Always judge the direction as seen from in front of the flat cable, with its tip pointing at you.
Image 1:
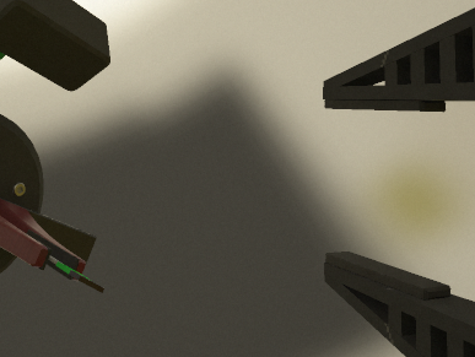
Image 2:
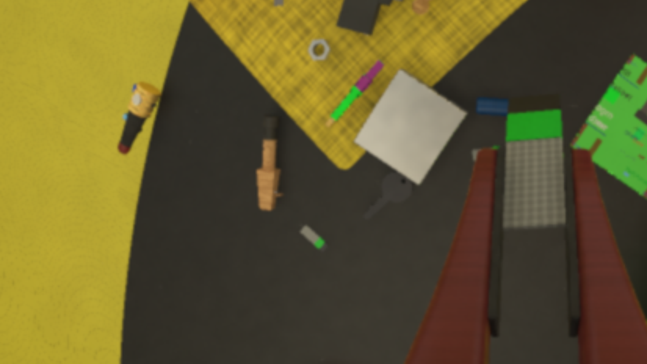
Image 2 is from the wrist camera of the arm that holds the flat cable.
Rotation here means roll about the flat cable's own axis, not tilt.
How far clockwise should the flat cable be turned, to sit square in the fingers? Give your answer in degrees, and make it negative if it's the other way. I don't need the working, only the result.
-7
